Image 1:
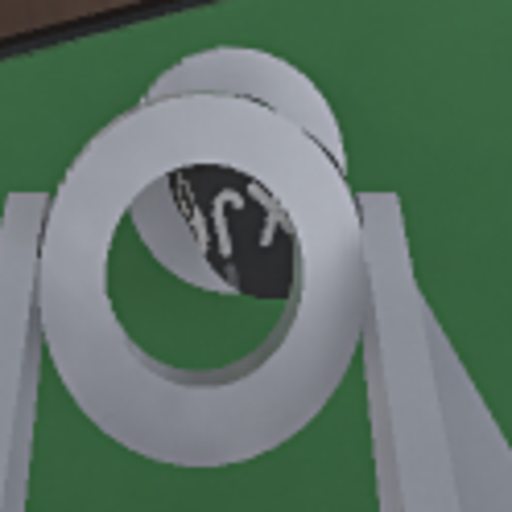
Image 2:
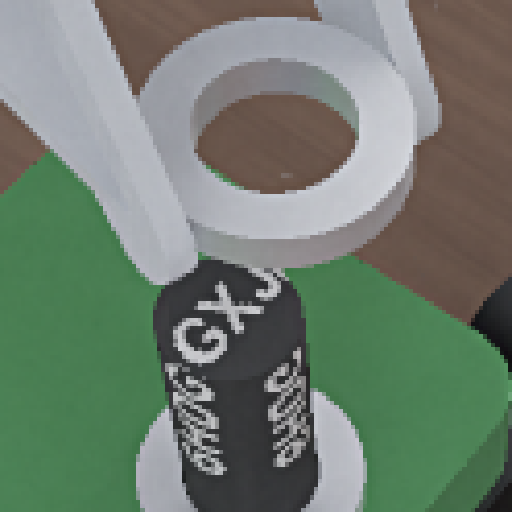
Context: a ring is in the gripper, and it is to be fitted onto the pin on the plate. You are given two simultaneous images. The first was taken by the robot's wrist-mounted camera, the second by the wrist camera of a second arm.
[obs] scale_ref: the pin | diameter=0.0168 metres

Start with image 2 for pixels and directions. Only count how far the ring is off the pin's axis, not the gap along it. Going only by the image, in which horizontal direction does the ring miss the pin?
Rightward

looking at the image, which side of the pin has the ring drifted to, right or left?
right

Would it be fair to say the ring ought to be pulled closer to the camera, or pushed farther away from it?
pulled
